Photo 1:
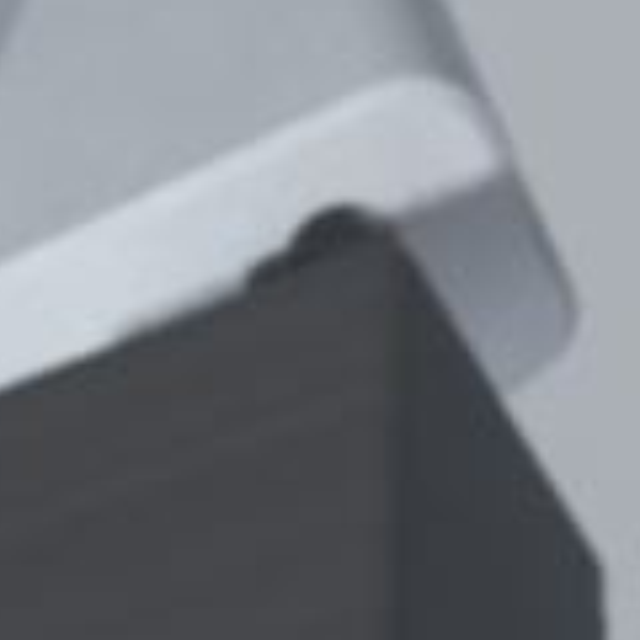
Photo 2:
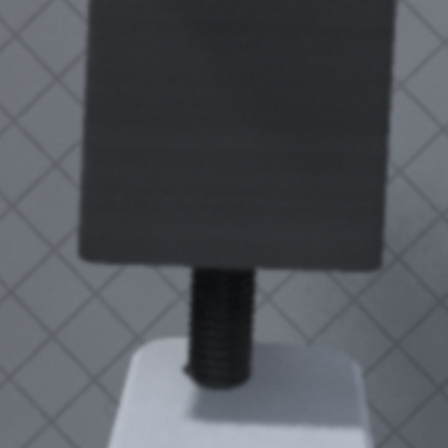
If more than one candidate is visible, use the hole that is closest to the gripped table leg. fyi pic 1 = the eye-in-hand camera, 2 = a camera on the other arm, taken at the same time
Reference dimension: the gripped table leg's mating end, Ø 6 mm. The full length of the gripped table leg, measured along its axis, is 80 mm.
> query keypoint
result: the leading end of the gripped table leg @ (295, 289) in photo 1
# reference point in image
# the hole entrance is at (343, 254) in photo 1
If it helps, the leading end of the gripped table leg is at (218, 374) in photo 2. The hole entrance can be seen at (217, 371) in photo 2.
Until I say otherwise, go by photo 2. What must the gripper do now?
Swing the gripped table leg's tail end 12° away from the camera, pivoting on its leading end. Shift the gripped table leg 3 mm away from the camera. Then push it straight in.
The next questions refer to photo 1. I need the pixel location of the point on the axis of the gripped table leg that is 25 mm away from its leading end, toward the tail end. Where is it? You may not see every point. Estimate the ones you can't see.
(281, 607)
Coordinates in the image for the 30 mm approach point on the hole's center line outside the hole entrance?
(457, 589)
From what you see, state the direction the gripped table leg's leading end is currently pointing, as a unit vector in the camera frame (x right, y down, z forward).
[0.05, -0.49, 0.87]
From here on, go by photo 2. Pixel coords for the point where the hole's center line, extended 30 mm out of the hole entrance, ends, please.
(233, 49)
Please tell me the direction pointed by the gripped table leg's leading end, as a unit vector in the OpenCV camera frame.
[-0.04, 0.94, 0.32]
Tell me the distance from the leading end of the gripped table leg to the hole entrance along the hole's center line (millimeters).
1 mm
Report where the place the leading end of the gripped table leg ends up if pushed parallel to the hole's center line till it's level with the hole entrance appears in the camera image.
(218, 382)
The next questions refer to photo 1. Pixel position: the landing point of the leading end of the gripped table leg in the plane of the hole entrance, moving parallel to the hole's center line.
(293, 282)
